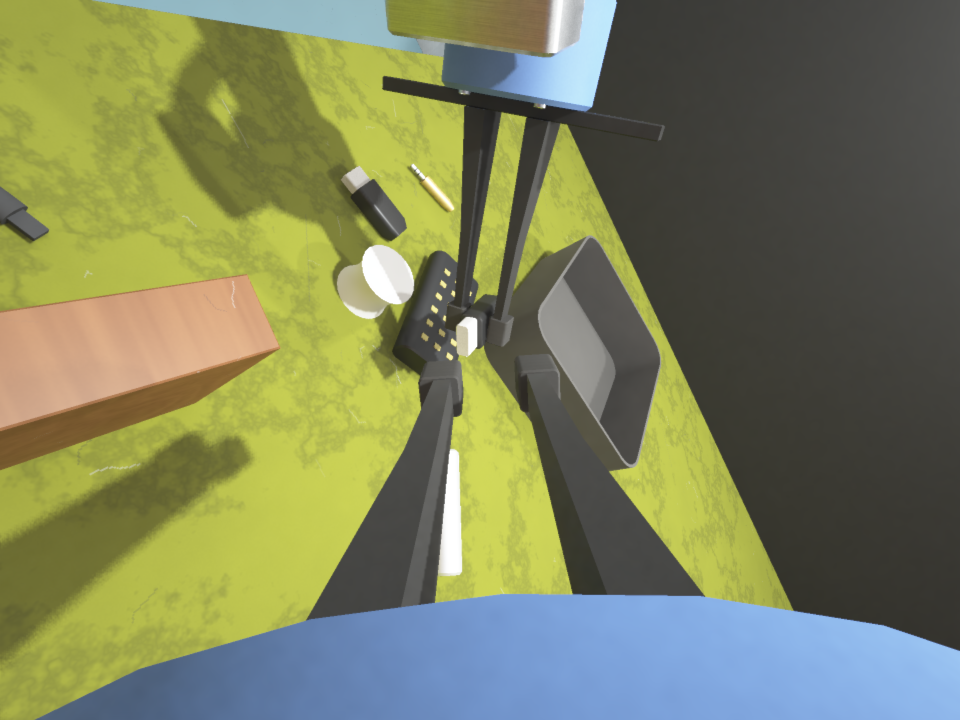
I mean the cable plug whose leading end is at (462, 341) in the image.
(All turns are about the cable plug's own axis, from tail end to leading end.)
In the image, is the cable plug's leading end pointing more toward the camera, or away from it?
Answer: Toward
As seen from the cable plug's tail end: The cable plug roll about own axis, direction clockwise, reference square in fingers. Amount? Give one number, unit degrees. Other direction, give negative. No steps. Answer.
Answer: 8.6
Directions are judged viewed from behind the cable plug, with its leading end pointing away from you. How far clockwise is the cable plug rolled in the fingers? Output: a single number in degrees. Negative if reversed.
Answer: 8.6
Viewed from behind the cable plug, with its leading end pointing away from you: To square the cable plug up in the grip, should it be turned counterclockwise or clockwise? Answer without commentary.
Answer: Counterclockwise
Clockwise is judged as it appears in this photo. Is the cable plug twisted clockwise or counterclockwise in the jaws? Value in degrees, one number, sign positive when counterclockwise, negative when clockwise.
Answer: 8.6
